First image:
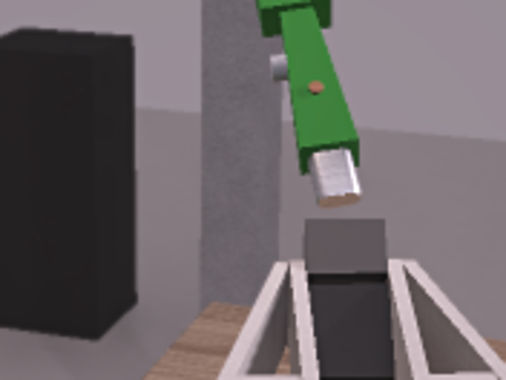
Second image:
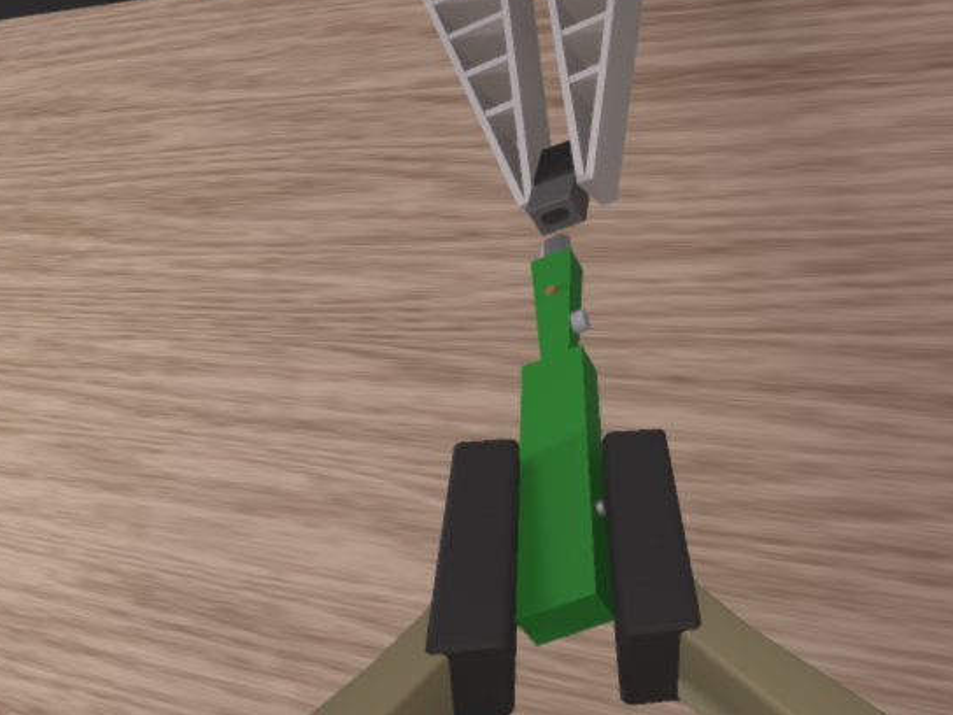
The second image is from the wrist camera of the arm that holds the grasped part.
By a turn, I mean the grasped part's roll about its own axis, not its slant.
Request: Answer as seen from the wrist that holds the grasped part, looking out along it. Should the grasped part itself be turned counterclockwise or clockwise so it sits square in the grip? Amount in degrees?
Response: 22.7° clockwise
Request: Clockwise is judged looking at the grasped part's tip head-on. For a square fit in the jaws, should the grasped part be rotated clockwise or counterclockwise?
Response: counterclockwise
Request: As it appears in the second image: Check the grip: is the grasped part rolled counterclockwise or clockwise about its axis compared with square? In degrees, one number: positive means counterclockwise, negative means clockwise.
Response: 22.7
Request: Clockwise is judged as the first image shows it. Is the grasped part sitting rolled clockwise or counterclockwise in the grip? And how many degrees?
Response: 22.7° clockwise
